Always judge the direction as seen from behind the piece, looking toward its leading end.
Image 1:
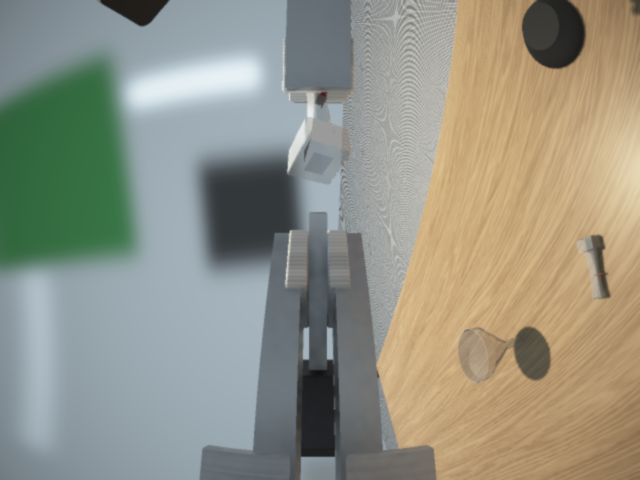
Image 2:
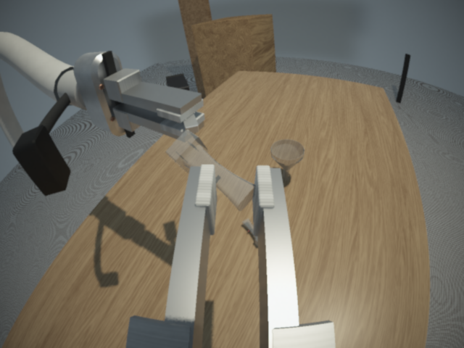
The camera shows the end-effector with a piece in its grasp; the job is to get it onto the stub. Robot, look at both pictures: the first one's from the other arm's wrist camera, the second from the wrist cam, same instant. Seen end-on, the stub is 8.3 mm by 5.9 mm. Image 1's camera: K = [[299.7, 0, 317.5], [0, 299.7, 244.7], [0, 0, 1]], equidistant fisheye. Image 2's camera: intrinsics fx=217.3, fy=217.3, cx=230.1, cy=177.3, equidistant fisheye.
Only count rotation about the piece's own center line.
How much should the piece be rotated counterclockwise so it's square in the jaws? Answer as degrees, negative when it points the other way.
-24
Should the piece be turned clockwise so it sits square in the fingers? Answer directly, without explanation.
yes
